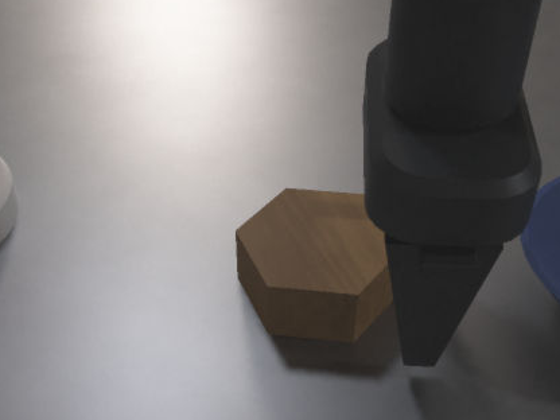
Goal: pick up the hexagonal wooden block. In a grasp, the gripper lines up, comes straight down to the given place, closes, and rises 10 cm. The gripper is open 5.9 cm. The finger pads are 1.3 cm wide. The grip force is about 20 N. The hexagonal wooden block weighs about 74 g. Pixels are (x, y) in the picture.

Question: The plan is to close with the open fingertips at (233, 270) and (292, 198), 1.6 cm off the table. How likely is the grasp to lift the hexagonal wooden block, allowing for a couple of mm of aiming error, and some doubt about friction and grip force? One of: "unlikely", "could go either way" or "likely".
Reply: could go either way
